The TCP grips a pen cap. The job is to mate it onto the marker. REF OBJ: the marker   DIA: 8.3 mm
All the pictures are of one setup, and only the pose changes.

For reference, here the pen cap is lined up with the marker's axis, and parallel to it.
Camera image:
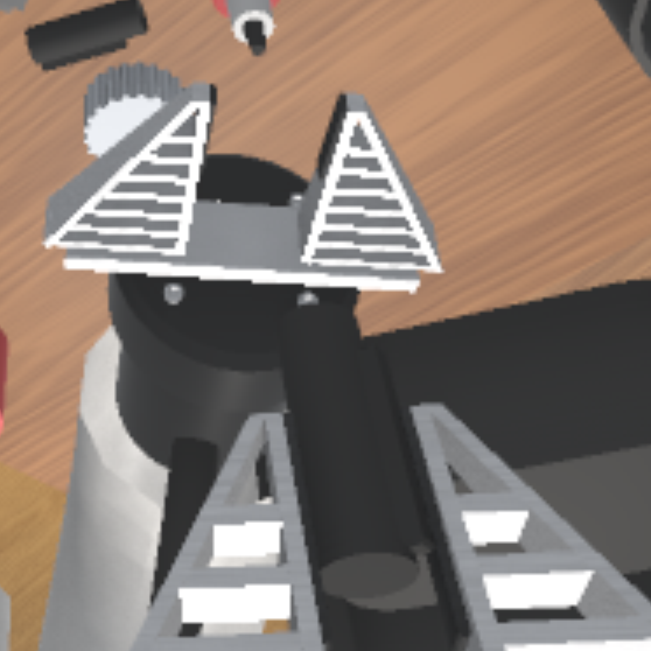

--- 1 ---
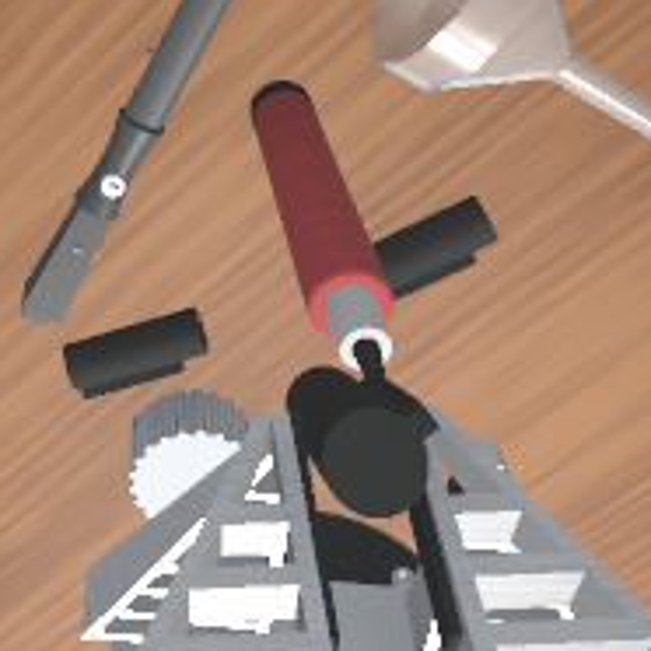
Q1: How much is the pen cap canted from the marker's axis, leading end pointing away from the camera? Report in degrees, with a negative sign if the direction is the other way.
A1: 30.7

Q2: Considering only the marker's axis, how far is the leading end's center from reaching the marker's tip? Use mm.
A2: 3.1 mm

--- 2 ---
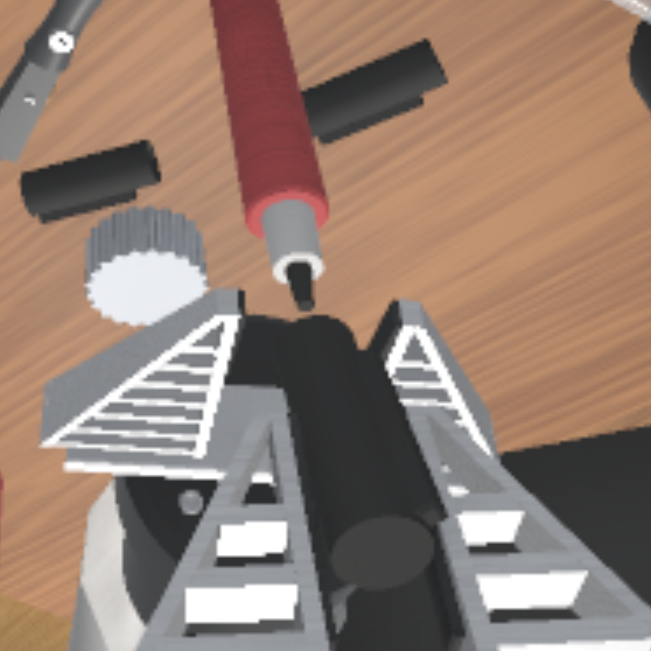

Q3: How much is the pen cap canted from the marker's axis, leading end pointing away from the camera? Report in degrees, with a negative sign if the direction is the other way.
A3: 13.6

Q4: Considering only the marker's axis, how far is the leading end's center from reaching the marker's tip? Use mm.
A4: 8.4 mm

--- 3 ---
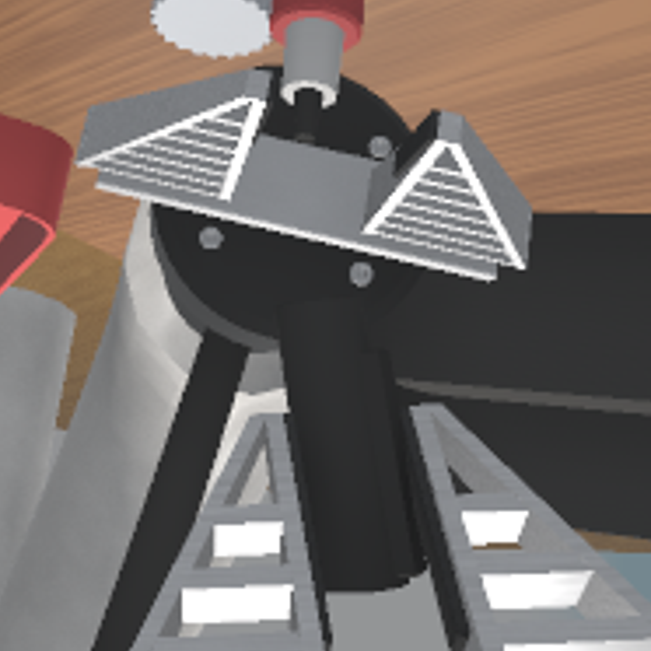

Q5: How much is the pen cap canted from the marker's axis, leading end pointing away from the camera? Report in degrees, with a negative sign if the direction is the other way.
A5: -13.5

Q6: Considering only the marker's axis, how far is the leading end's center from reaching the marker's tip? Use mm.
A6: 21.1 mm

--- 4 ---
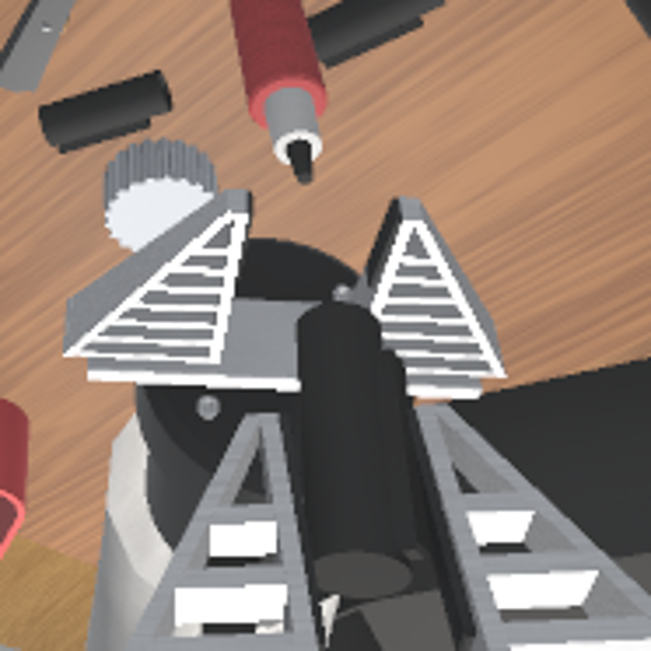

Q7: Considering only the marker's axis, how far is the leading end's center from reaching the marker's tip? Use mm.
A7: 26.8 mm
